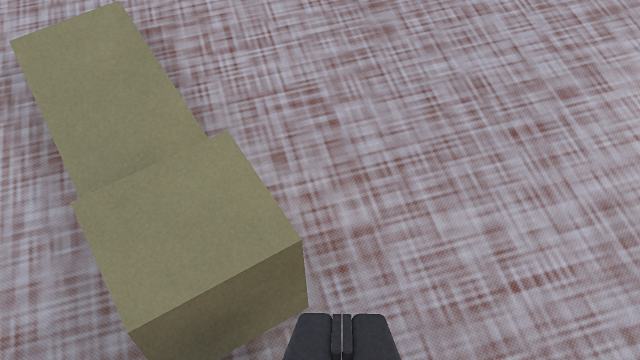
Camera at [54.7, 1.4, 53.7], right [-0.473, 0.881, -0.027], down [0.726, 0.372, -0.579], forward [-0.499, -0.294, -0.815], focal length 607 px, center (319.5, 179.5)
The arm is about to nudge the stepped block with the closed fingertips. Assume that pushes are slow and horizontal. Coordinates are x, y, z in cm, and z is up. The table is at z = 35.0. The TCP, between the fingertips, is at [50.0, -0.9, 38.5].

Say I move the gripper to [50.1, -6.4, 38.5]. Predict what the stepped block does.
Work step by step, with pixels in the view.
The push goes from [341, 358] to [166, 273].
In the view, it goes mostly left.
The center of mass is at [158, 189]. Projected to the push's height, it's at [143, 154].
The push's line passes below the center of mass.
Pushing left, below the center of mass, turns it clockwise.
Answer: It slides, and turns clockwise by about 10° (seen from above).

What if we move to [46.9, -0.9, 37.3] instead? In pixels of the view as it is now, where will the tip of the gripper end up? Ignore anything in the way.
[389, 280]

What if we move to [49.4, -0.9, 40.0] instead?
[355, 316]

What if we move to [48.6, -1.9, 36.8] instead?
[333, 319]
